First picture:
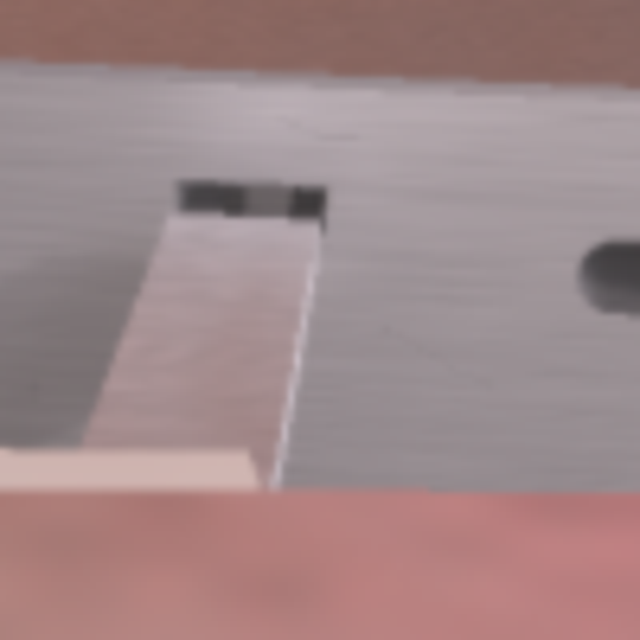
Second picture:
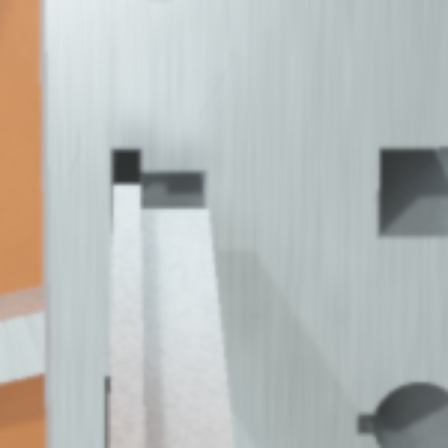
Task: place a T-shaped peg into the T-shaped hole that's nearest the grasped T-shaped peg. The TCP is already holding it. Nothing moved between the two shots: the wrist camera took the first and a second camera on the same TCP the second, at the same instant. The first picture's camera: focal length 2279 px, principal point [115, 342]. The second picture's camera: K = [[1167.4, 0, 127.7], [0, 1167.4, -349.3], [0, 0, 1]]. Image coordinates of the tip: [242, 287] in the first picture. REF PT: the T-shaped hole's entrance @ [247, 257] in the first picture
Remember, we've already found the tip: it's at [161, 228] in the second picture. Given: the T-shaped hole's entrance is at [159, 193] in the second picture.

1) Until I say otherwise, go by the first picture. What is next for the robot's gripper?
It's lined up and straight, so guide it straight in.
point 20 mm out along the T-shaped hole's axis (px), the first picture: [223, 343]
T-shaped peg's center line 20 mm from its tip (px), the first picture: [217, 381]
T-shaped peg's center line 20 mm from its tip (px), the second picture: [166, 347]
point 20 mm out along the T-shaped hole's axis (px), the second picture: [164, 301]
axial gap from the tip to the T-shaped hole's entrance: 7.4 mm
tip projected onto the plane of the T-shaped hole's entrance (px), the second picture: [159, 191]
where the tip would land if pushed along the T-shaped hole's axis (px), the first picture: [250, 257]
